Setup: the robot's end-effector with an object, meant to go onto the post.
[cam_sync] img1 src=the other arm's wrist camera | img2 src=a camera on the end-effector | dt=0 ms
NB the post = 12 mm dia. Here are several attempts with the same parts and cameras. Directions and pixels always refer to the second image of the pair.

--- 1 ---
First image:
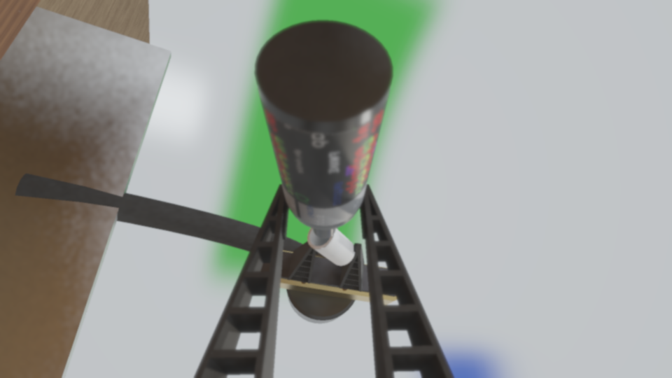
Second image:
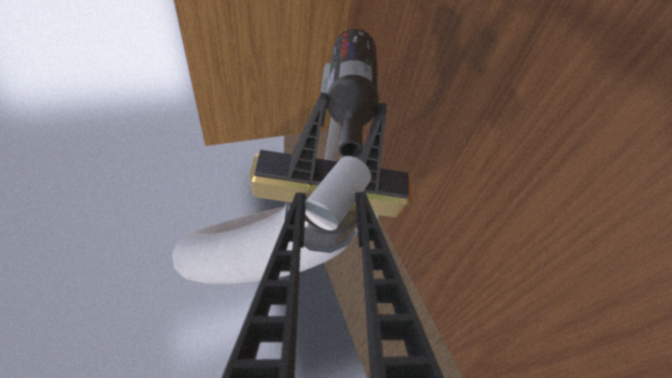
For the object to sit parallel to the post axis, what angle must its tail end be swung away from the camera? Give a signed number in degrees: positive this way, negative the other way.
-1.3
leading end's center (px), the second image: [354, 170]

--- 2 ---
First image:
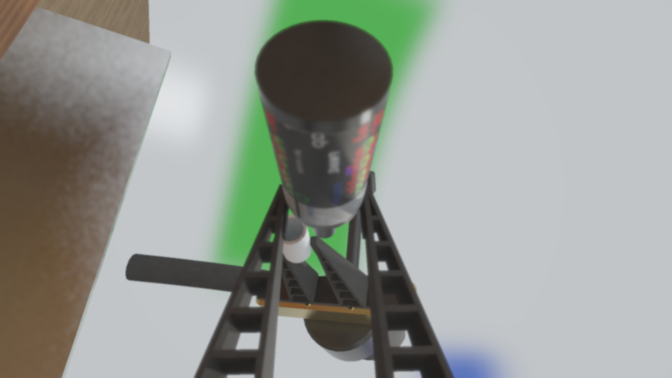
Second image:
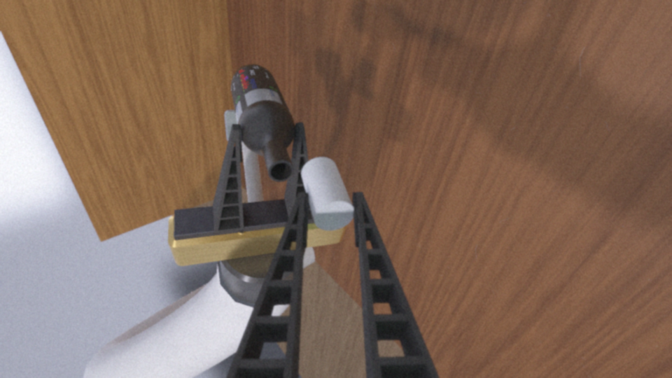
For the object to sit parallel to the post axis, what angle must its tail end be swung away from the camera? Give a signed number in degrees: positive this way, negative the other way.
-2.9
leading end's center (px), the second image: [319, 171]

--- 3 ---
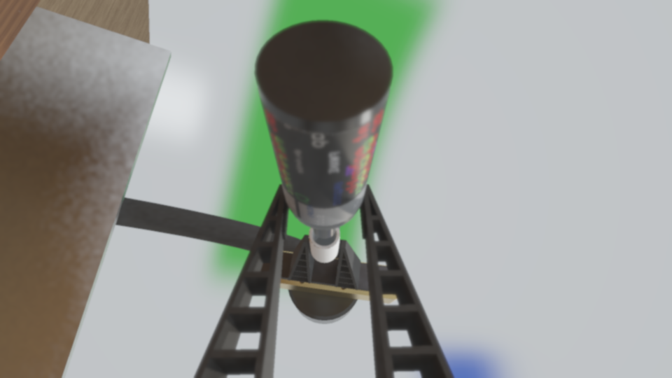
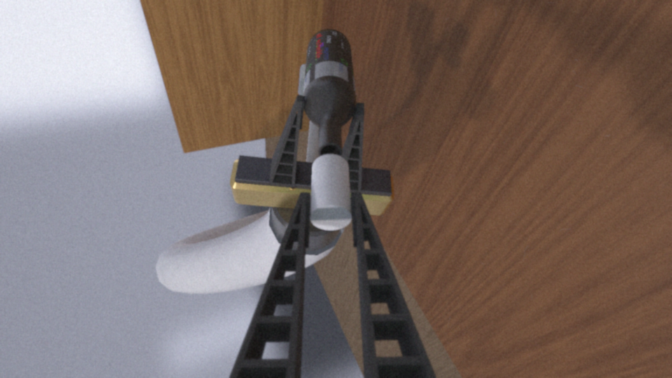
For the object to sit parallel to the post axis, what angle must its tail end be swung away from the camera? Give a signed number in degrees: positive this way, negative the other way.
0.0
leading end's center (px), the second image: [330, 167]

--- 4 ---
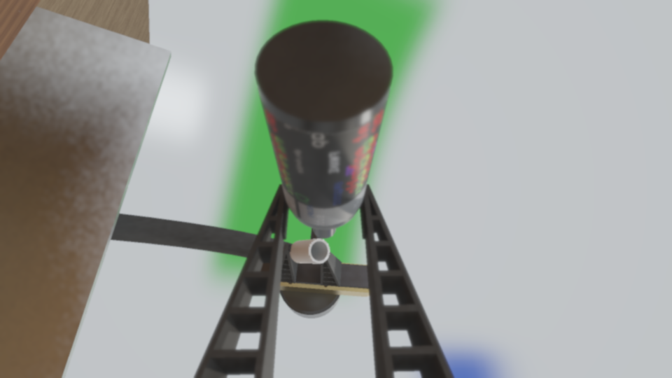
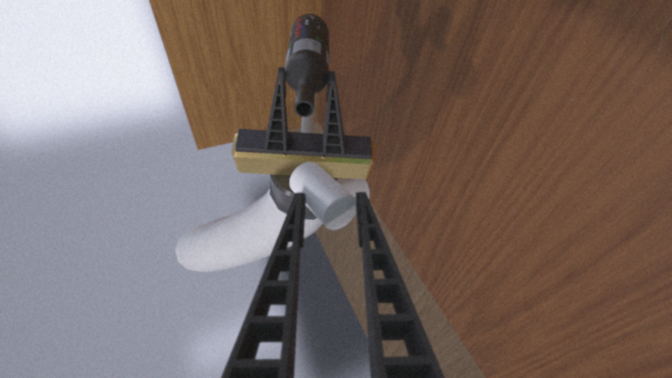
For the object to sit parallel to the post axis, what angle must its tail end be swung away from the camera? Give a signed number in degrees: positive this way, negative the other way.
15.6
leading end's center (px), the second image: [305, 177]
